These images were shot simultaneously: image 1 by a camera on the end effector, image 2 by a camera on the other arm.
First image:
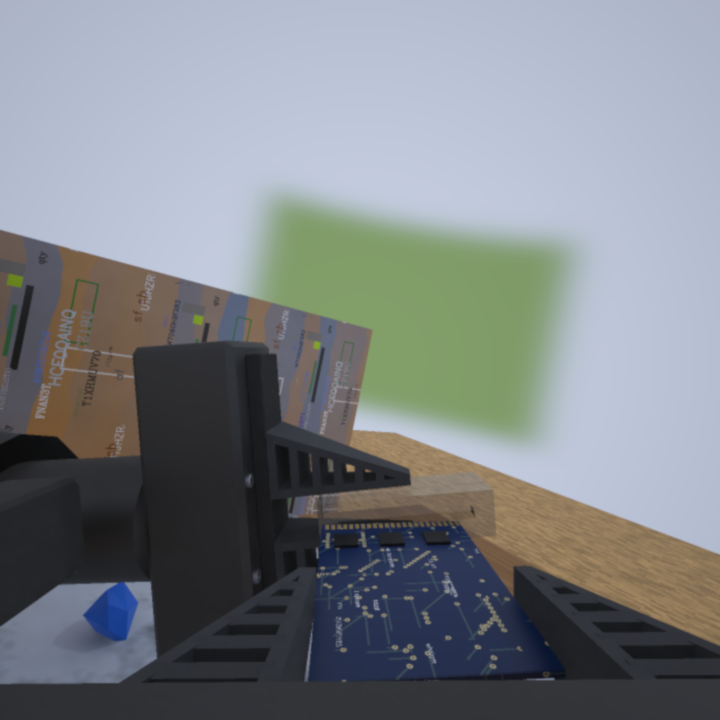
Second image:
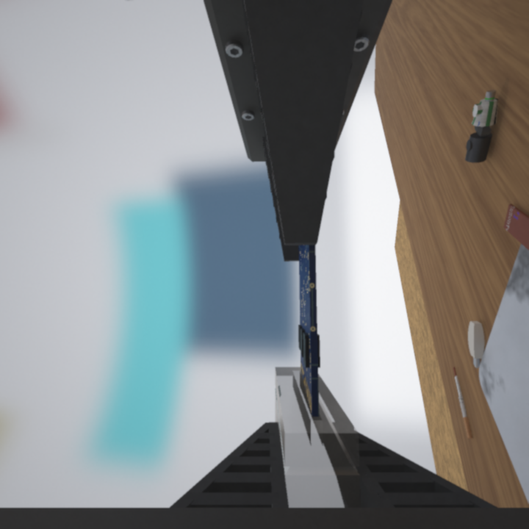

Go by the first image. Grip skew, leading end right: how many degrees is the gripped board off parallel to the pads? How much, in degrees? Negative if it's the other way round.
-3

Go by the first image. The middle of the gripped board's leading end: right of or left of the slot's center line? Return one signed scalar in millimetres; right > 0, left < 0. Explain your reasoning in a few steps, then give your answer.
Leading end at (390,525), slot at (407,519)
Gap along the axis ≈ 2.2 mm
Pushed straight in, it lands at (389,522)
Its miss has a component of 17.6 px left
Scale that way ≈ 2.87 px/mm
Offset = 17.6 / 2.87 = 6.1 mm
=> -6.1

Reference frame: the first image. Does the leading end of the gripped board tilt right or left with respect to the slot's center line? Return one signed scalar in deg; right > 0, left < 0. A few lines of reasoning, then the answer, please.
Leading end at (390,525)
50 mm back along its center line: (419,616)
If it were straight, that would be at (413,617)
The difference has a component of 6.1 px right
At about 4.48 px/mm, that's 6.1 / 4.48 = 1.4 mm
Its tail end leans asin(1.4 / 50) = 2° that way, so its leading end points left
=> -2

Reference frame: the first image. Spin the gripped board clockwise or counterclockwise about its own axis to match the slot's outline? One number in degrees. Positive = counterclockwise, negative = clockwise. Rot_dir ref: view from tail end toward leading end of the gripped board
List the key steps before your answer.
Across its leading end, its midline runs from (322,527) to (456,522)
Matched to the slot, that would run from (323,531) to (456,518)
So it's rolled about 4° clockwise
=> +4
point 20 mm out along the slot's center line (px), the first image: (416,546)
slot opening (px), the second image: (303,389)
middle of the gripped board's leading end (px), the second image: (307,388)
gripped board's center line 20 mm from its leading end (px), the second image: (306,321)
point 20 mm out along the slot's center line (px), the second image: (303,326)
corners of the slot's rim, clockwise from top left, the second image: (292,370), (299,370), (322,420), (310,420)
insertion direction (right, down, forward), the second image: [0.00, 1.00, -0.10]
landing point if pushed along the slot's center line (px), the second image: (307,395)
